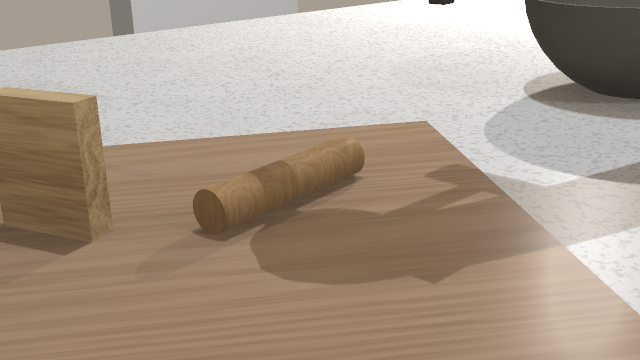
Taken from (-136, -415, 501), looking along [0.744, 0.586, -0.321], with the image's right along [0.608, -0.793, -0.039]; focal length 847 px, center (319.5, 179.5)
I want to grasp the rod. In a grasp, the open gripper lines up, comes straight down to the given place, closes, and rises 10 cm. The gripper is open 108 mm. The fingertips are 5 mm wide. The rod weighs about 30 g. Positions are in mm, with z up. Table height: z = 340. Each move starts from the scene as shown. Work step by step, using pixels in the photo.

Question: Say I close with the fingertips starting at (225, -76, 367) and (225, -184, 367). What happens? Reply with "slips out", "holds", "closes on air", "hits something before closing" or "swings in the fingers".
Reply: Open fingertips: (247, 130) and (399, 158)
Their height above the table: 27 mm
Way in: clear.
Between the pads: nothing. They close 3 mm short of it.
Answer: closes on air

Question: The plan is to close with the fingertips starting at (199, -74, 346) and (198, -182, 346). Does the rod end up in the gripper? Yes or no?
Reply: Open fingertips: (215, 174) and (366, 209)
Their height above the table: 6 mm
Way in: clear.
The fingers overlap it by 18 mm from their tips.
Width at the pads: 23 mm
Once gripped, the pads press on it head-on.
Weight: about 30 g
Center of mass: (285, 180), 0 mm horizontally from the middle of where it's gripped
The pads can hold that.
Answer: Yes

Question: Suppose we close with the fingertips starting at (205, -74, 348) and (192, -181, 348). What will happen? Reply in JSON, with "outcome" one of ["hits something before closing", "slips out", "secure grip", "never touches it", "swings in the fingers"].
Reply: Open fingertips: (223, 169) and (359, 209)
Their height above the table: 8 mm
Way in: clear.
The fingers overlap it by 16 mm from their tips.
Width at the pads: 24 mm
Once gripped, the pads press on it about 5° from head-on.
Weight: about 30 g
Center of mass: (285, 180), 0 mm horizontally from the middle of where it's gripped
The pads can hold that.
Answer: {"outcome": "secure grip"}
